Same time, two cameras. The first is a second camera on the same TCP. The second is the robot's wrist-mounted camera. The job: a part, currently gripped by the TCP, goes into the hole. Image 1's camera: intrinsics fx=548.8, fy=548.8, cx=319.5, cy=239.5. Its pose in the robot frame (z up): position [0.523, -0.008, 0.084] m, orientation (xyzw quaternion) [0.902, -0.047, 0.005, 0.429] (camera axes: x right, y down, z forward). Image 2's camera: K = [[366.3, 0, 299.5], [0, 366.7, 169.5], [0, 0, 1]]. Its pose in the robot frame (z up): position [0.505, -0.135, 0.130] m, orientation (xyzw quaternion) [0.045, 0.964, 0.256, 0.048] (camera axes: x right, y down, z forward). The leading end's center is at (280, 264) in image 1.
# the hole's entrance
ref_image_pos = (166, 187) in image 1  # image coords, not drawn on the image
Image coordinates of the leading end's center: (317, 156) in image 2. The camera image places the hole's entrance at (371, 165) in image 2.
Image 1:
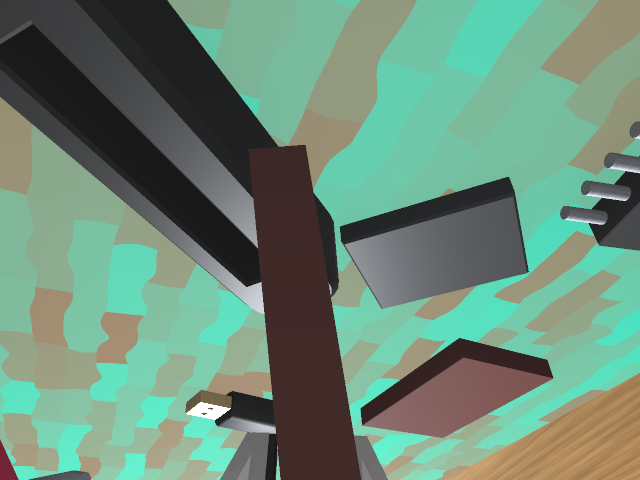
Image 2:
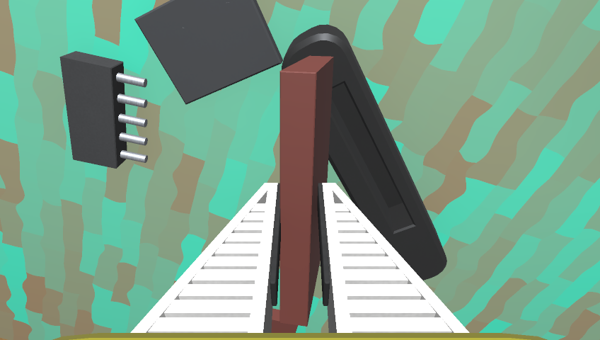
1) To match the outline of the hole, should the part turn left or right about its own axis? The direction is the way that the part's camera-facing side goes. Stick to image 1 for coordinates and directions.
Left
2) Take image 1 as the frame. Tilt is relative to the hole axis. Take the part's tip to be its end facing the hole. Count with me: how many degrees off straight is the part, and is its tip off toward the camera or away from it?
8 degrees, toward the camera.
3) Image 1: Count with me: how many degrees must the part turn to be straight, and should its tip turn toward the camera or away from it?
8 degrees, away from the camera.
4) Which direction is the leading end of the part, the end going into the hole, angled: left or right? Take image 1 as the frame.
left
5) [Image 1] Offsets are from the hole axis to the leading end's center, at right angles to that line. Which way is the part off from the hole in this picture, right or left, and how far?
Right, 20 mm
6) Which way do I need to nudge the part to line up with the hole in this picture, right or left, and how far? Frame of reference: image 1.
Left, 20 mm
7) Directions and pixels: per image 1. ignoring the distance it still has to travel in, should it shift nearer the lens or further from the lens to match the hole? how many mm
nearer the lens, 5 mm
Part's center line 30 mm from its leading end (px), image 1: (302, 450)
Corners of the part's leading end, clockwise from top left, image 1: (248, 147), (305, 143), (298, 328), (266, 332)
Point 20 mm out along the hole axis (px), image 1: (148, 287)
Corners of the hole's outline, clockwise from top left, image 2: (321, 94), (343, 83), (413, 225), (394, 232)
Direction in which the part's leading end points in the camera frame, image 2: [0.17, -0.36, 0.92]
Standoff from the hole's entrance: 10 mm
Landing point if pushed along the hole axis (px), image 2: (318, 142)
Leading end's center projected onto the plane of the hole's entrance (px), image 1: (280, 219)
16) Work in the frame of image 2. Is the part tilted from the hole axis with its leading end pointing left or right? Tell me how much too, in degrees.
Right, 4 degrees
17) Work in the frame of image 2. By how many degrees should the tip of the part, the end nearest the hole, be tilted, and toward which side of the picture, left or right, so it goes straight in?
4° to the left
